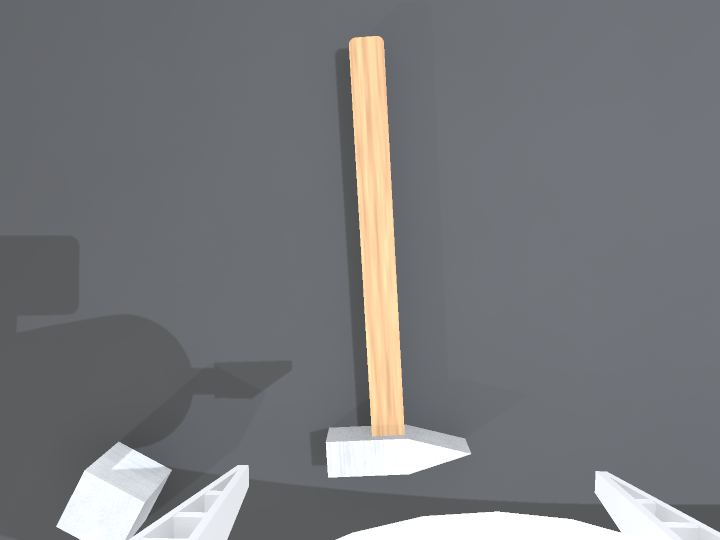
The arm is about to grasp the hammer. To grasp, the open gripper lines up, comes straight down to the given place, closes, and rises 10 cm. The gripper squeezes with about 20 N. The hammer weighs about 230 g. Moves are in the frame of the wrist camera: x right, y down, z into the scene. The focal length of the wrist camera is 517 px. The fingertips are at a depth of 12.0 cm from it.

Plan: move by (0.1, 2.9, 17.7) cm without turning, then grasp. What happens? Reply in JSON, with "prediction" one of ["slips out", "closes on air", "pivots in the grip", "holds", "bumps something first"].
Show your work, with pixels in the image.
Open fingertips: (316, 404) and (455, 406)
Their height above the table: 0.4 cm
Way in: clear.
The fingers overlap it by 1.2 cm from their tips.
Width at the pads: 1.8 cm
Once gripped, the pads press on it head-on.
Weight: about 230 g
Center of mass: (383, 418), 0.6 cm horizontally from the middle of where it's gripped
The pads can hold that.
Answer: {"prediction": "holds"}

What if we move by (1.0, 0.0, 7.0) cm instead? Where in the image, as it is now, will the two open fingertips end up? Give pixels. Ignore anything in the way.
(316, 399) and (534, 402)

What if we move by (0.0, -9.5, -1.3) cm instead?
(236, 45) and (623, 41)

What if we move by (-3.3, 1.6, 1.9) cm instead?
(141, 507) and (437, 513)

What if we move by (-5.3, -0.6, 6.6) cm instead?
(143, 385) and (363, 388)
